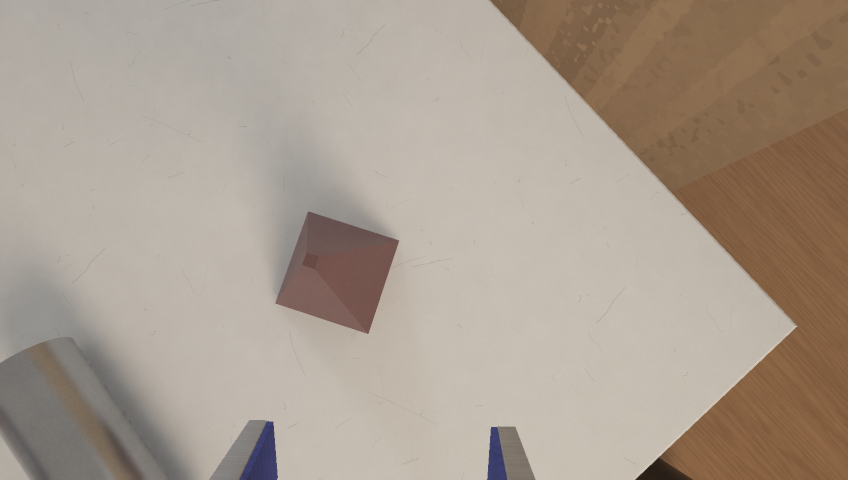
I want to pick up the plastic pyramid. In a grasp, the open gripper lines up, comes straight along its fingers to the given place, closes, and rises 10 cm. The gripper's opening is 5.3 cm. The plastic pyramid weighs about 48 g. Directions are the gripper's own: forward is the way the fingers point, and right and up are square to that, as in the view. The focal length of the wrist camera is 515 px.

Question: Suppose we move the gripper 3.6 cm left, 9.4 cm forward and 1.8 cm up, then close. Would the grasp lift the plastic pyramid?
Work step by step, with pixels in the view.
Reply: Open fingertips: [250, 253] and [378, 256]
Their height above the table: 4.5 cm
Way in: clear.
The fingers overlap it by 1.7 cm from their tips.
Width at the pads: 2.0 cm
Once gripped, the pads press on it about 25° from head-on.
Weight: about 48 g
Center of mass: [331, 269]
The pads can hold that.
Answer: Yes.

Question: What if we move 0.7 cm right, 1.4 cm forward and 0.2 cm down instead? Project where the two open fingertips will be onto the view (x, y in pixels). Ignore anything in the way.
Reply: [317, 422] and [509, 426]
